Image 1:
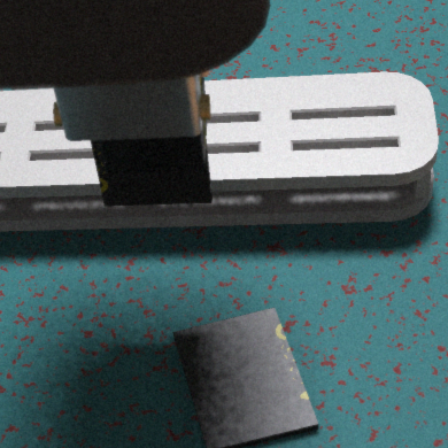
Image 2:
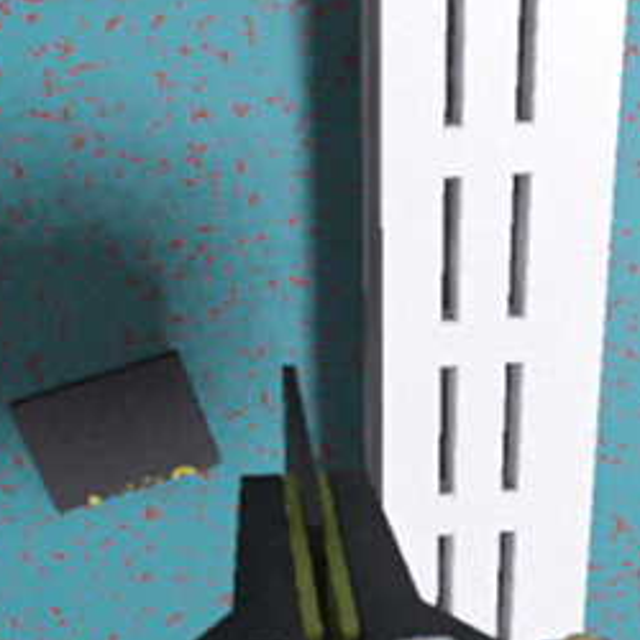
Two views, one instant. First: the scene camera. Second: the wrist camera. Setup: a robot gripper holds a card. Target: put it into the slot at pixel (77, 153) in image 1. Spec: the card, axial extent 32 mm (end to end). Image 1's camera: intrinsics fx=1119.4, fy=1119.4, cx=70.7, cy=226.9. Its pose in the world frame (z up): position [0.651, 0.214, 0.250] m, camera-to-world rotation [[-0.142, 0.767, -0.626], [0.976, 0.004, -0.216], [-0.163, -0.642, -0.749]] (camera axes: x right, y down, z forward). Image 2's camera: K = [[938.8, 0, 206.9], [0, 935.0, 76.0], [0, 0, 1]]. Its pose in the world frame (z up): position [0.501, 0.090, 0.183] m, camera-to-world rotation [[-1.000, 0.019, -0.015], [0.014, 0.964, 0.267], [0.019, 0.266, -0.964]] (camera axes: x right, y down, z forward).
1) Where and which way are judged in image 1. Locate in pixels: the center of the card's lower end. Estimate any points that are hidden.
(158,201)
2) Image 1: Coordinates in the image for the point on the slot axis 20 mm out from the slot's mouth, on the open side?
(63,95)
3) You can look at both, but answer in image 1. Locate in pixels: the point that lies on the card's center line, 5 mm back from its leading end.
(155,186)
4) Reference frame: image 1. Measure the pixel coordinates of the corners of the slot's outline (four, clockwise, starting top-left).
(30,152), (126,148), (125,155), (28,159)
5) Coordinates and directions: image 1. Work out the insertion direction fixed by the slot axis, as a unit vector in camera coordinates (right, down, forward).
[0.16, 0.64, 0.75]
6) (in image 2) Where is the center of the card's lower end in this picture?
(290,434)
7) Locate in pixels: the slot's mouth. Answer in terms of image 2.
(450,252)
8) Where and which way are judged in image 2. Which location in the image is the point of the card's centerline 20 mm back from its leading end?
(306,533)
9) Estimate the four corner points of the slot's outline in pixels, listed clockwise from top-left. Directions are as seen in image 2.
(443,178), (460,177), (457,322), (441,323)
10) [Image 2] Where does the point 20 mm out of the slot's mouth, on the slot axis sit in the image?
(490,319)
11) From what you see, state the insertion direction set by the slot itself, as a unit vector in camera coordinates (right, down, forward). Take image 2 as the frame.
[-0.02, -0.27, 0.96]
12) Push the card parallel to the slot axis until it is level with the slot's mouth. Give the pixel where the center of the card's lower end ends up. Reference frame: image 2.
(283,391)
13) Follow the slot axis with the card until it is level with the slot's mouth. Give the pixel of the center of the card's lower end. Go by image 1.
(163,233)
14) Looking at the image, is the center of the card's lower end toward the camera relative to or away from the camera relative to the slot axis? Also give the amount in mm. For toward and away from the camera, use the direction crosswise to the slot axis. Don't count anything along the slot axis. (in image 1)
31 mm toward
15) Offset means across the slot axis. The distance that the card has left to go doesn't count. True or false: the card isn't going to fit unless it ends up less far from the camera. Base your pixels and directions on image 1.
False
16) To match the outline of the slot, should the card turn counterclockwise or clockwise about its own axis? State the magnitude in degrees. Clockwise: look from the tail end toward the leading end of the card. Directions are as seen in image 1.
0°
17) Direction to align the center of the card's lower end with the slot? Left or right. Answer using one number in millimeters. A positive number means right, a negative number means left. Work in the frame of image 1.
-16
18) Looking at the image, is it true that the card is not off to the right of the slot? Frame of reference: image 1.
No
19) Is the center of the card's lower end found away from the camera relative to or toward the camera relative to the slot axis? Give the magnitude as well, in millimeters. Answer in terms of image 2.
14 mm away
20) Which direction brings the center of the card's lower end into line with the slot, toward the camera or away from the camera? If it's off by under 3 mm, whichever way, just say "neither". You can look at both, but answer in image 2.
Toward
